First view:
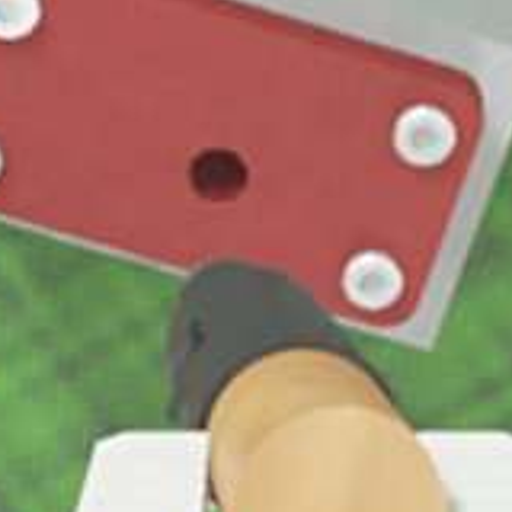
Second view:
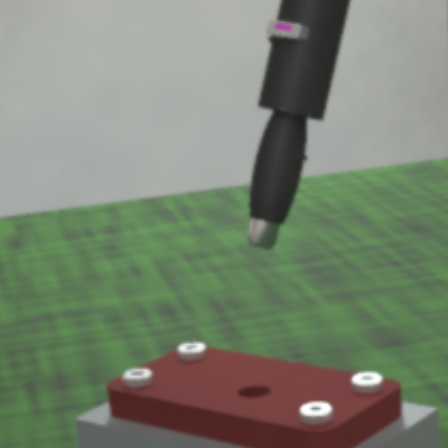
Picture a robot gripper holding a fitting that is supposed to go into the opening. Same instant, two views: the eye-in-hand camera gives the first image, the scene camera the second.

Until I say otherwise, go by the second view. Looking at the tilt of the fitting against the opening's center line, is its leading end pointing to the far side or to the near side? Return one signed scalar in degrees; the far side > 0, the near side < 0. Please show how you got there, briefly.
If it were straight, the fitting would be seen about 75° from end-on
It's seen about 86° from end-on
Its back end leans 86 - 75 = 11° to the far side, so its leading end points to the near side
Answer: -11
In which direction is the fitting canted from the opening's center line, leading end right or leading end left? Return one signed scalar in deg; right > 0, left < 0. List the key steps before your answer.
Leading end at (260, 247)
30 mm back along its center line: (296, 84)
If it were straight, that would be at (246, 82)
The difference has a component of 50.4 px right
At about 5.64 px/mm, that's 50.4 / 5.64 = 8.9 mm
Its back end leans asin(8.9 / 30) = 17° that way, so its leading end points left
Answer: -17
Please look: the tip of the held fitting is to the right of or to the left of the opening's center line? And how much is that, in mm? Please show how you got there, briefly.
Leading end at (260, 247), opening at (254, 391)
Gap along the axis ≈ 27.7 mm
Pushed straight in, it lands at (271, 388)
Its miss has a component of 17.5 px right
Scale that way ≈ 5.31 px/mm
Offset = 17.5 / 5.31 = 3.3 mm
Answer: 3.3 mm right
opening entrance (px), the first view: (218, 176)
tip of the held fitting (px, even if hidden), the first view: (215, 286)
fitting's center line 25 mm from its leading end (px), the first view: (249, 350)
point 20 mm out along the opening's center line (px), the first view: (193, 264)
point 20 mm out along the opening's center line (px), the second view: (245, 289)
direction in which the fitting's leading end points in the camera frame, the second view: [-0.22, 0.97, 0.14]
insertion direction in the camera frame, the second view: [0.08, 0.94, 0.32]
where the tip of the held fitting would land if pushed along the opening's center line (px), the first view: (246, 161)
